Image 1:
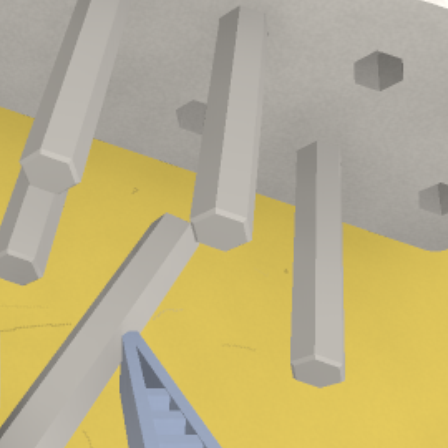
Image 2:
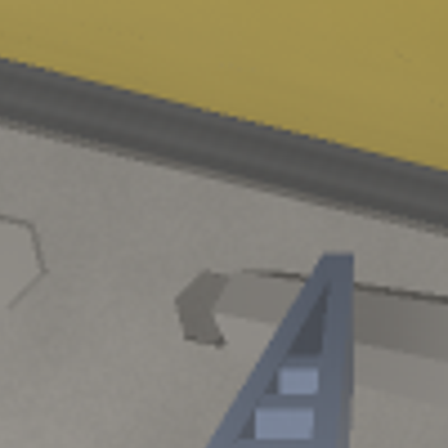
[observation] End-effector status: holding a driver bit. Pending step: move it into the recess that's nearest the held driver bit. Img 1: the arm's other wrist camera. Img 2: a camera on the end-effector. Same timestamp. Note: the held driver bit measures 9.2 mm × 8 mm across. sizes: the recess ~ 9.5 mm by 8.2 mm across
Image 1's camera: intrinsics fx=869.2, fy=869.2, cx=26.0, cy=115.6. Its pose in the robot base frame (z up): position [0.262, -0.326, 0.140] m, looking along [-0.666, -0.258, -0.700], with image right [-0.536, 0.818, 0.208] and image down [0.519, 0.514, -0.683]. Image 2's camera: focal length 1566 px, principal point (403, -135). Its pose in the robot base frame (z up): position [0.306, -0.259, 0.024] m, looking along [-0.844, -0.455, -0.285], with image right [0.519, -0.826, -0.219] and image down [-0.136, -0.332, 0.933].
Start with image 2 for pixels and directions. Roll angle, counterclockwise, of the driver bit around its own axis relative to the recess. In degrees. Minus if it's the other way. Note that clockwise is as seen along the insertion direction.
12.6

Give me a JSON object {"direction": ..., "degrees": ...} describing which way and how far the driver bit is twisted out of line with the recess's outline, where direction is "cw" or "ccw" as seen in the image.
{"direction": "ccw", "degrees": 12.6}

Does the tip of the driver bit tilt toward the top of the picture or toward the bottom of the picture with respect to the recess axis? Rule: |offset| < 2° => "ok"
Up
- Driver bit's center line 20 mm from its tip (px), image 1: (123, 307)
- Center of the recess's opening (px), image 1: (197, 117)
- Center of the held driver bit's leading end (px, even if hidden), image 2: (250, 310)

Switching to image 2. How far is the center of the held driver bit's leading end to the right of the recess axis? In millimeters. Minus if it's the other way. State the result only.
0.5

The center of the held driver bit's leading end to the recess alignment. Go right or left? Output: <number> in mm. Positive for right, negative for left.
-0.5
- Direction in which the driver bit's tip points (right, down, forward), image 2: [-0.53, 0.15, 0.84]
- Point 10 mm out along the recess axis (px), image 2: (222, 311)

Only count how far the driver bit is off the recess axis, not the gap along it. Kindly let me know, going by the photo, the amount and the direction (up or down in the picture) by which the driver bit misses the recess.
Up, 0.8 mm

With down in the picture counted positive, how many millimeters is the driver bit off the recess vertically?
-0.8 mm
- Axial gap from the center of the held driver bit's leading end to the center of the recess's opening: 29.9 mm
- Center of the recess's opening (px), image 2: (212, 308)
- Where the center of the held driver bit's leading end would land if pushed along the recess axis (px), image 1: (194, 120)

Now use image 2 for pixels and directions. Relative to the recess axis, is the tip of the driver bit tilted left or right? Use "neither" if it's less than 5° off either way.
Left
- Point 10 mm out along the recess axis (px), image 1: (192, 151)
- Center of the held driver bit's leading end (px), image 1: (176, 231)
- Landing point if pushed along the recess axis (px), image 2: (217, 302)
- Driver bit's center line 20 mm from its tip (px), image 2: (347, 329)
